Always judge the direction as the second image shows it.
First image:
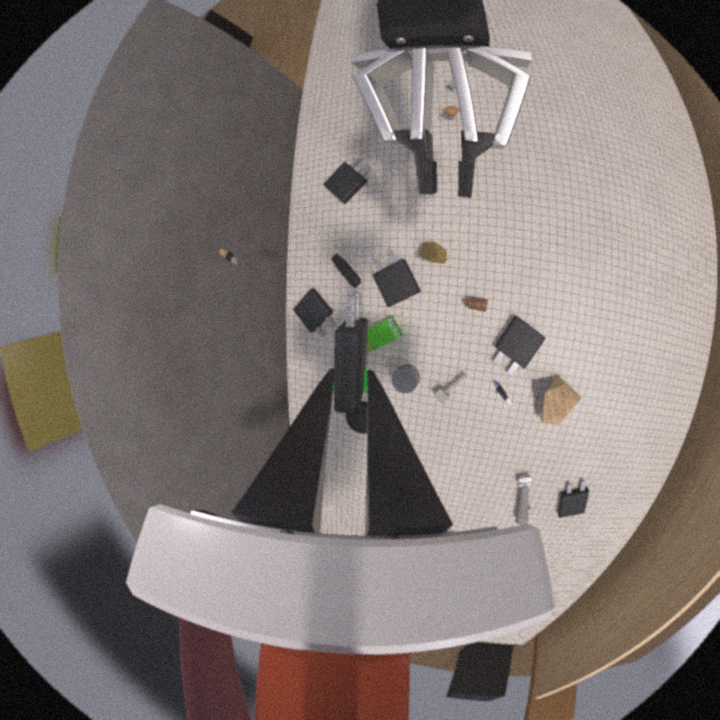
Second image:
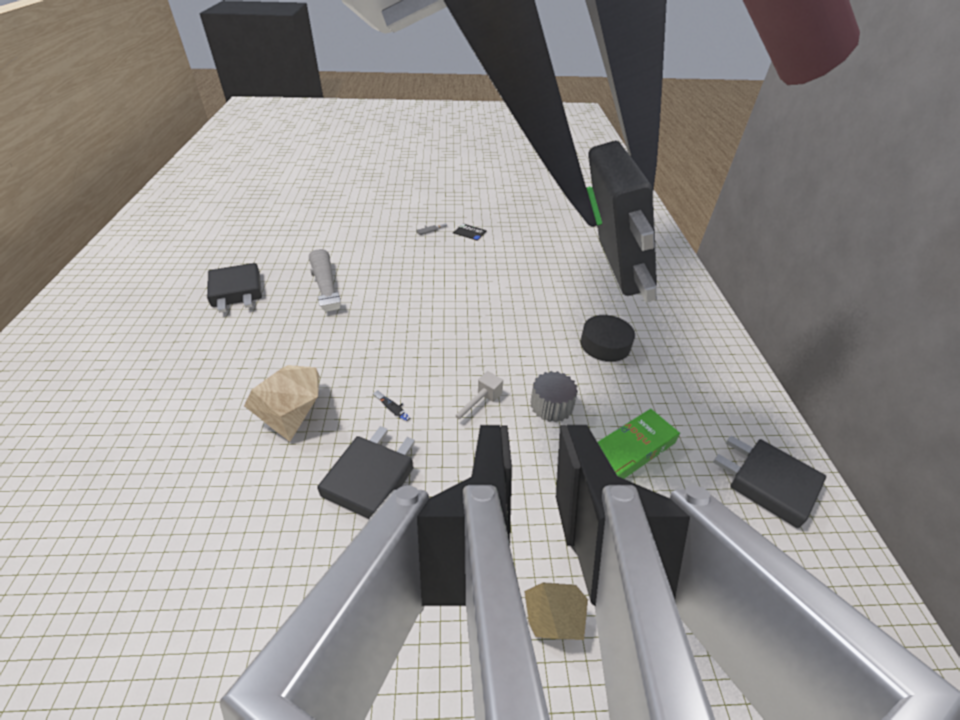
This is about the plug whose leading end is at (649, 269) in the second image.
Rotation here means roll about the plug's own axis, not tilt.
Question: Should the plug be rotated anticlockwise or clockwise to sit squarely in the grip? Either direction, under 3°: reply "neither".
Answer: Anticlockwise
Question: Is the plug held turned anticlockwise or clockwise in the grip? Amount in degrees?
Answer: Clockwise, 6°
